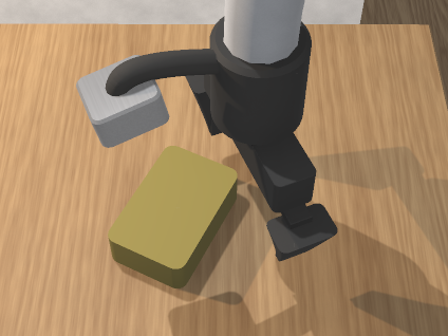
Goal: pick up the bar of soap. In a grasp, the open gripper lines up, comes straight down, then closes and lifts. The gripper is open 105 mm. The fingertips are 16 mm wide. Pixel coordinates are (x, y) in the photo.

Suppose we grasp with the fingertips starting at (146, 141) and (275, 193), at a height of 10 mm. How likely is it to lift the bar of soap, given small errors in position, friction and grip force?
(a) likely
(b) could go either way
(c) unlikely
c
